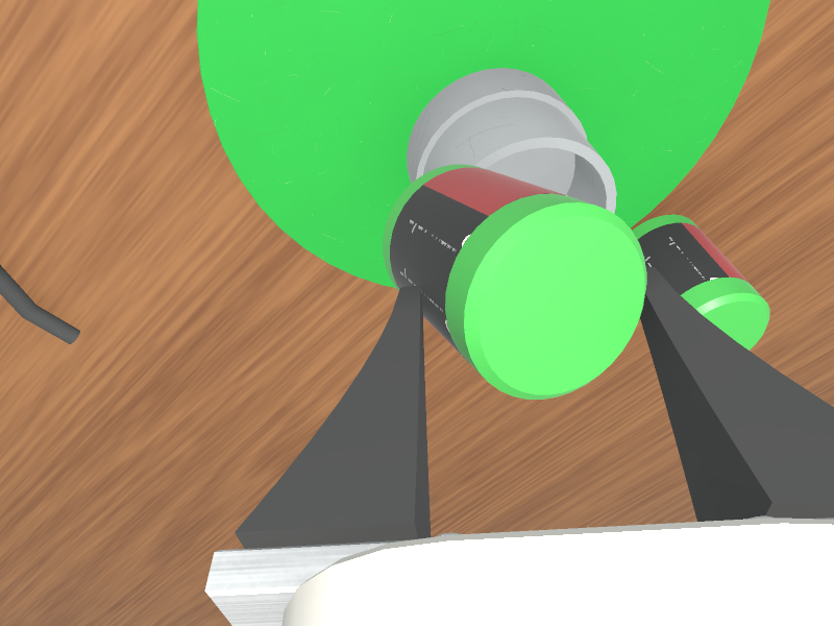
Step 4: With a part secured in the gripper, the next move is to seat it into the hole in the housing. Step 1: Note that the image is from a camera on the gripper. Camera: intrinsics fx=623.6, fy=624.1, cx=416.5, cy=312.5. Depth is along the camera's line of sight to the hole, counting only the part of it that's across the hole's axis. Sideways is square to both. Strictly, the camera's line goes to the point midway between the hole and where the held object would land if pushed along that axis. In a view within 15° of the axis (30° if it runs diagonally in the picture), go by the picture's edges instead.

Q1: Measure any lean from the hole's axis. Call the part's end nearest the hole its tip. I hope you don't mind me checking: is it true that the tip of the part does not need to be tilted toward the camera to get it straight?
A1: No
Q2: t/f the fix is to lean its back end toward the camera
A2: false
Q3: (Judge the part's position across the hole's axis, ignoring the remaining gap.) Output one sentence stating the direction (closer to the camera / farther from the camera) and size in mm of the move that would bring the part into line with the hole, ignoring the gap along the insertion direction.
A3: Move it 16.3 mm farther from the camera.
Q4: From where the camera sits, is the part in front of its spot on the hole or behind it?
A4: in front
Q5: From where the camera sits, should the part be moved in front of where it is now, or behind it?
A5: behind
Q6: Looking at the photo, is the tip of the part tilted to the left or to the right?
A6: To the left.
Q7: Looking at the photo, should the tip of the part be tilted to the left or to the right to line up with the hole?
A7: To the right.
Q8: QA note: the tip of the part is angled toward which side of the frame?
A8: Left
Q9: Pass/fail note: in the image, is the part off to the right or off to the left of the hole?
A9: Off to the left
